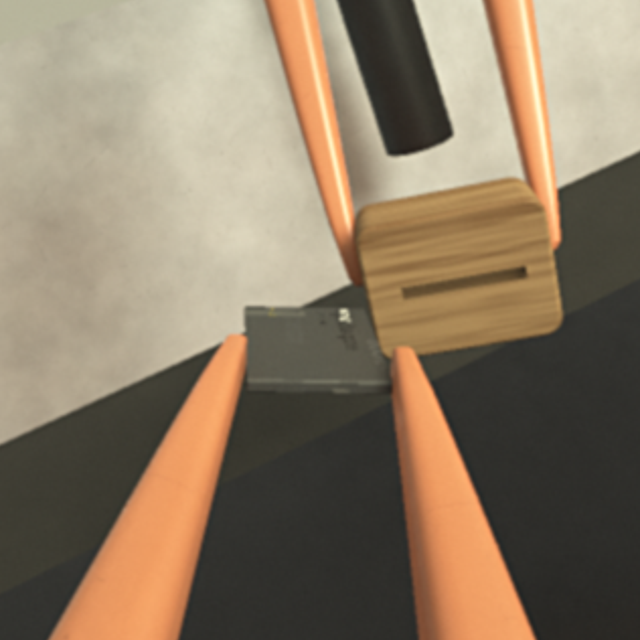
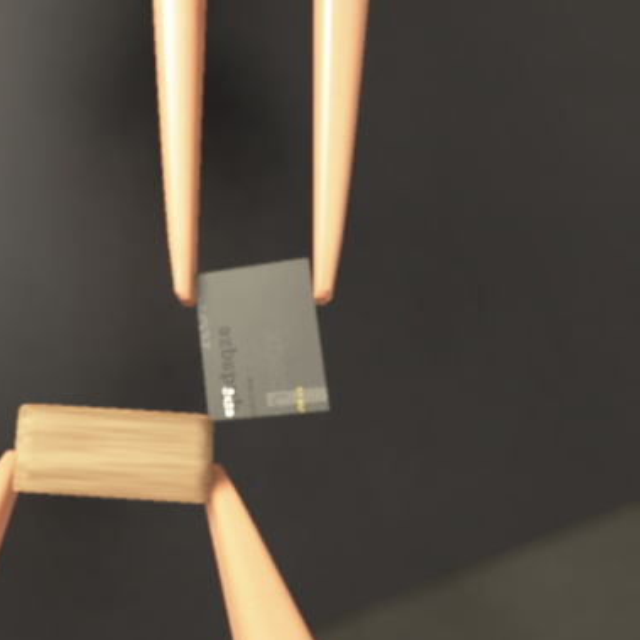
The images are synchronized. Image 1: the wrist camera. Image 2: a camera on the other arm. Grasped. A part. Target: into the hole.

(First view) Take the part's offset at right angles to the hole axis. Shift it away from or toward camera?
Toward

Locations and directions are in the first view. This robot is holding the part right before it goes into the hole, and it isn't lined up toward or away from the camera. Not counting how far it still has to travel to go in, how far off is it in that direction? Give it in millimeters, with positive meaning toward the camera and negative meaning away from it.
-2 mm

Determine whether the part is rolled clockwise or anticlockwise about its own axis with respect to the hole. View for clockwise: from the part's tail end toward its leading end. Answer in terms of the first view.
clockwise

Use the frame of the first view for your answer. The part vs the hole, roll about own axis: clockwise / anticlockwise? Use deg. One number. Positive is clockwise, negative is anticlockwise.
15.6

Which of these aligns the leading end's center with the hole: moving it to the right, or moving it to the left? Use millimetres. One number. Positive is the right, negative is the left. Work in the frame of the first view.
32

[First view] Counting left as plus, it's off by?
32 mm

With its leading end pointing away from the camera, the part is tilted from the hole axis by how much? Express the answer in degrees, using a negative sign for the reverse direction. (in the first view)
0.9
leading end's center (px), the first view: (304, 311)
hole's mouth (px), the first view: (464, 283)
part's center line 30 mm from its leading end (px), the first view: (319, 381)
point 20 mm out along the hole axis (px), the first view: (480, 327)
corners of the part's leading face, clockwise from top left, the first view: (244, 305), (363, 308), (363, 318), (244, 315)
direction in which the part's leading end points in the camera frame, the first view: [-0.06, -0.24, 0.97]
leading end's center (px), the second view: (268, 416)
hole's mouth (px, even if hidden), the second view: (111, 415)
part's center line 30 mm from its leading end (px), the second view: (251, 276)
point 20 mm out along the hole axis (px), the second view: (117, 321)
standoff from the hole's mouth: 2 mm
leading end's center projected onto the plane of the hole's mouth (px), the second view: (268, 425)
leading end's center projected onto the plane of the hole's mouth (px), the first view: (304, 308)

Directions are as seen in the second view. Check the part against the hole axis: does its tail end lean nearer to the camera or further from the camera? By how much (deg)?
nearer, 1.0 deg

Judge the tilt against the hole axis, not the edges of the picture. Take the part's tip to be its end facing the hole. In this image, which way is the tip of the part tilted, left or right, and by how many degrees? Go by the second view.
Right, 7.6 degrees
